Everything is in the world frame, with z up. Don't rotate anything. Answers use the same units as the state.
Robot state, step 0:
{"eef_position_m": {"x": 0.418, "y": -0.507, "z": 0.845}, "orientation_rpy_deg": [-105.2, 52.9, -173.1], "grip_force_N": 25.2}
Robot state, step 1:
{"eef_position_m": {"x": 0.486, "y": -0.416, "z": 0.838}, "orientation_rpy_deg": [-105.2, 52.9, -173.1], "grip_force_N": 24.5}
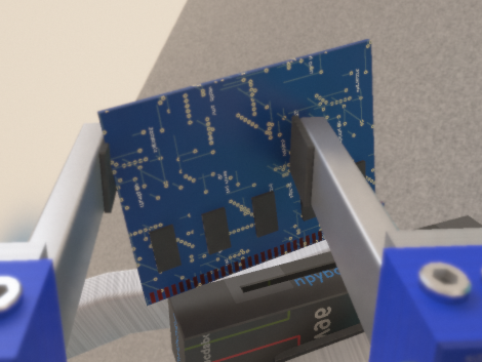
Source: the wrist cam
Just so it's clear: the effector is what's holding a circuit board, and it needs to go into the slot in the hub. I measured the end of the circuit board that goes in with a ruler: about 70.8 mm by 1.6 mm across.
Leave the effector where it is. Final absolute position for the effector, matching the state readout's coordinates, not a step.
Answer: {"x": 0.486, "y": -0.416, "z": 0.838}
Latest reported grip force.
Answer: 24.5 N
